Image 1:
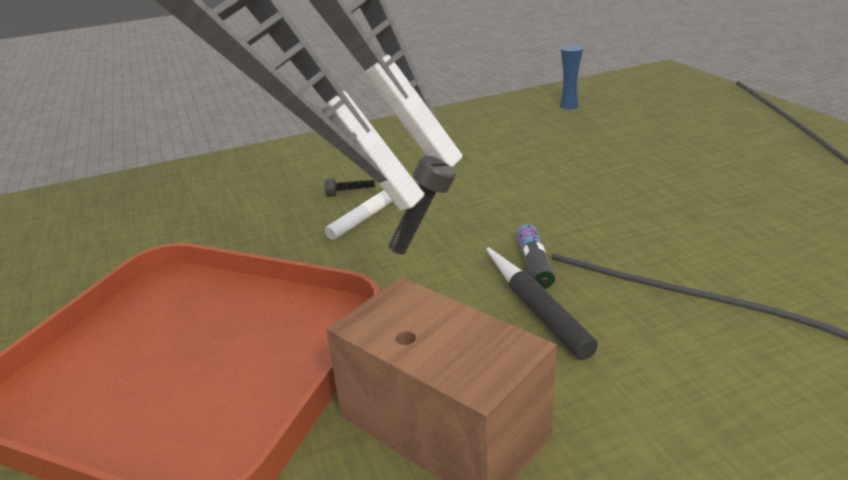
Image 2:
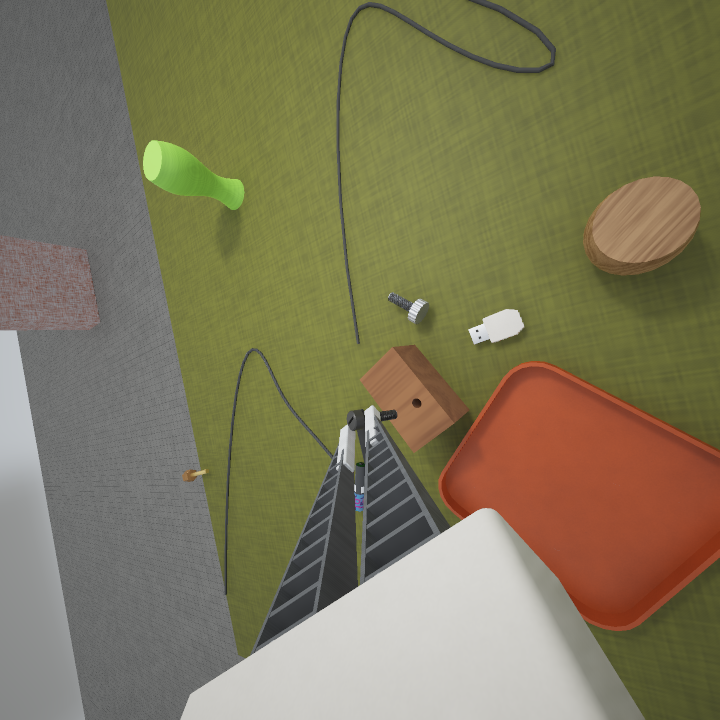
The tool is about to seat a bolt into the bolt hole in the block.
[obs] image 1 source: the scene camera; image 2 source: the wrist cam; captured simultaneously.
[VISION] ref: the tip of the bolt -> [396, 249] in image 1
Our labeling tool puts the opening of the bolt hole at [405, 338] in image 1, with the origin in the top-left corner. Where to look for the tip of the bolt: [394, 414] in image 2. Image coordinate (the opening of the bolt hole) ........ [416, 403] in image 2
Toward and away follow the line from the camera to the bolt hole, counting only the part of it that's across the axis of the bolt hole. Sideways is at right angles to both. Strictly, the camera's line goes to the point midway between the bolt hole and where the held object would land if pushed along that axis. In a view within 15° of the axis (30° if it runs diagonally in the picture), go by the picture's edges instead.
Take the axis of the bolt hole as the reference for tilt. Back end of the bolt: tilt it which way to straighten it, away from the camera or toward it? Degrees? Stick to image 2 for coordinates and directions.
Toward the camera, 25°
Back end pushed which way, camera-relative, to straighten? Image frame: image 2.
Toward the camera.
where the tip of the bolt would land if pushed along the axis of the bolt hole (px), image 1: [405, 338]
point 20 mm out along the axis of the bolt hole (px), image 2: [404, 409]
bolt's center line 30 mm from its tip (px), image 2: [351, 420]
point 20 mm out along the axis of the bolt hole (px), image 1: [400, 288]
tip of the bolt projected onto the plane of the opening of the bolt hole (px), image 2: [416, 403]
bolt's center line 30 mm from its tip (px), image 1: [438, 165]
